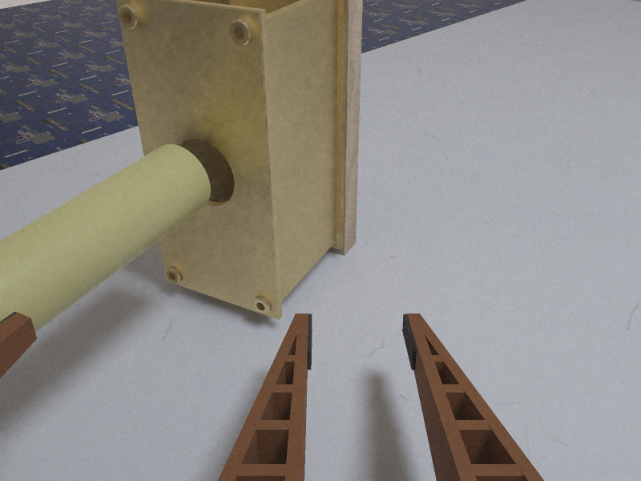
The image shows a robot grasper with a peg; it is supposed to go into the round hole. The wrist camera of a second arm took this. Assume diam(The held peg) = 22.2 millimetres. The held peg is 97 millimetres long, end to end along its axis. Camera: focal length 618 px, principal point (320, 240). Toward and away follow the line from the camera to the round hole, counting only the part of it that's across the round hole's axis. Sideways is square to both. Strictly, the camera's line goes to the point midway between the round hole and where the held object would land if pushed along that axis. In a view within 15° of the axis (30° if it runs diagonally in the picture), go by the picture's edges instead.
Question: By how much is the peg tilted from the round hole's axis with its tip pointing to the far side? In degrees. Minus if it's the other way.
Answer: -1

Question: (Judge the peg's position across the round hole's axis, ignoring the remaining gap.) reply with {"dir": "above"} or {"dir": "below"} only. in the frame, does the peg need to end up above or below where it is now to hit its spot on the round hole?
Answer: {"dir": "below"}

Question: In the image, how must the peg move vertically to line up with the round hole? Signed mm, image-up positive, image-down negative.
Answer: -2.6 mm

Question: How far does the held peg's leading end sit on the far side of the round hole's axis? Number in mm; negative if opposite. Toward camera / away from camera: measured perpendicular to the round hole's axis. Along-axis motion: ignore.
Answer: 3.3

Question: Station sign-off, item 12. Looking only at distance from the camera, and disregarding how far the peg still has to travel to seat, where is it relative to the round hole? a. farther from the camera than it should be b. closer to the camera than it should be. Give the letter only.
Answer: a

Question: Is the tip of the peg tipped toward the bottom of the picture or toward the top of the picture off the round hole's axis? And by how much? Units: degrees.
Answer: 0°

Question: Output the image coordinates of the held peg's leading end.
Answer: (180, 178)

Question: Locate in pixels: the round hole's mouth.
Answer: (203, 173)

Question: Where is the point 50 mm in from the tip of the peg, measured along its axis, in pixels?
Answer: (51, 264)

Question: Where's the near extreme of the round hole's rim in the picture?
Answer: (225, 158)

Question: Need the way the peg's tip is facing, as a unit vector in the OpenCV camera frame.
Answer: [0.47, -0.50, 0.73]

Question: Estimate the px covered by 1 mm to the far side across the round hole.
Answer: 2.2

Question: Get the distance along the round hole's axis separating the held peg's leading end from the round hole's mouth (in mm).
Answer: 5.9 mm

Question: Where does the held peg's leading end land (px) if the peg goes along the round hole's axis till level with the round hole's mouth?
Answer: (192, 170)

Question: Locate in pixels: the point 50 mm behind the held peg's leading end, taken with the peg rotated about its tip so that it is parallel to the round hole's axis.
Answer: (52, 262)

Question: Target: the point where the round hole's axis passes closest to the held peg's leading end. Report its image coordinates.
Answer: (191, 181)
